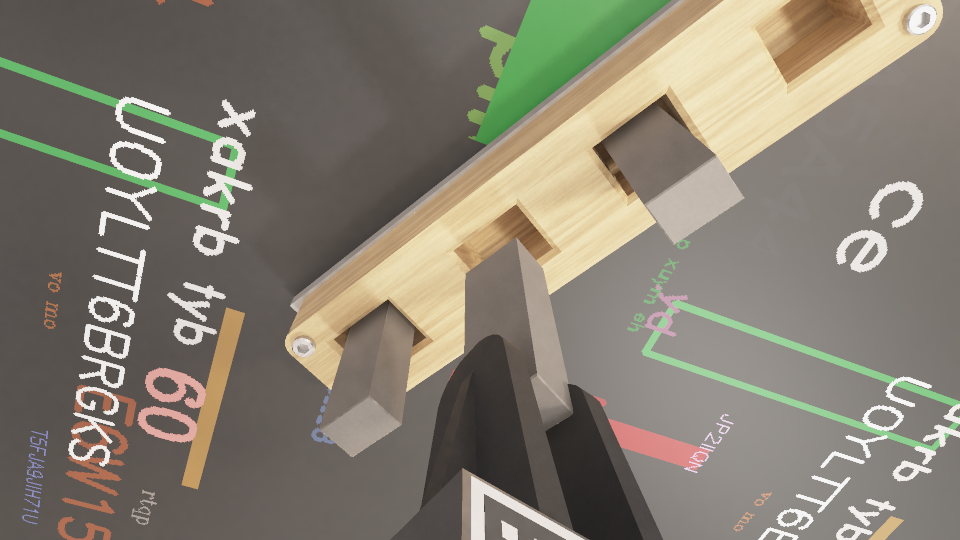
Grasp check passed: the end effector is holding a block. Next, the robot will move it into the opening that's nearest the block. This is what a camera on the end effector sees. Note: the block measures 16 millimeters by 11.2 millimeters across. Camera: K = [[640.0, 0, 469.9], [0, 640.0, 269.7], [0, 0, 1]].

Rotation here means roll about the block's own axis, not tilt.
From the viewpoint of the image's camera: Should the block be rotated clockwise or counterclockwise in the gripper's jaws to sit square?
Counterclockwise
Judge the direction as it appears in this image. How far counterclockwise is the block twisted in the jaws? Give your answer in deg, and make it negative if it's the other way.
-14
